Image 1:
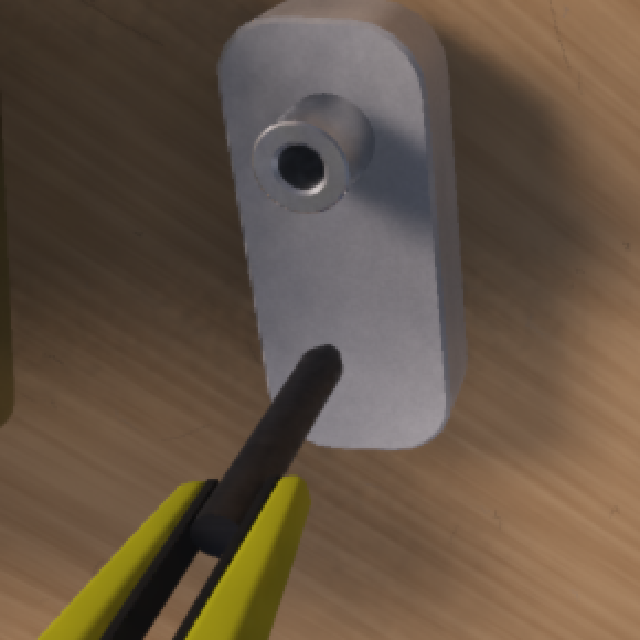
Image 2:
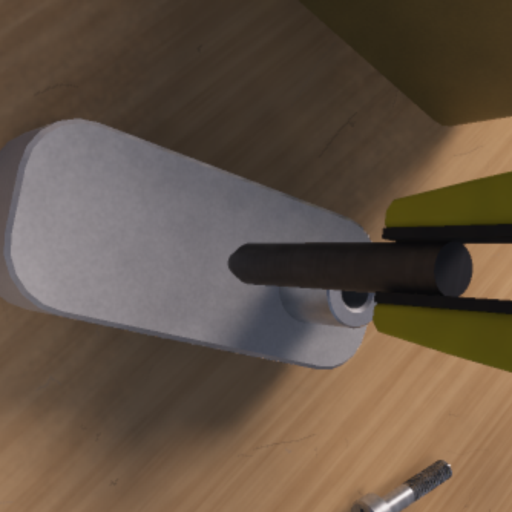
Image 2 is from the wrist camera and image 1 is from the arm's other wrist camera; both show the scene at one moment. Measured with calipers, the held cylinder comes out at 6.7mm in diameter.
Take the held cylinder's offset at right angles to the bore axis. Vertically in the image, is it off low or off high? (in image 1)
Low
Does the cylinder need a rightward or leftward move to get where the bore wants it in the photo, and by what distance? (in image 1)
Leftward, 0.7 mm
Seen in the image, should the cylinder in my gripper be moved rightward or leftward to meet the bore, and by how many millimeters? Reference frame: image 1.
Leftward, 0.7 mm
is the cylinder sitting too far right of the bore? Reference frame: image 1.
yes
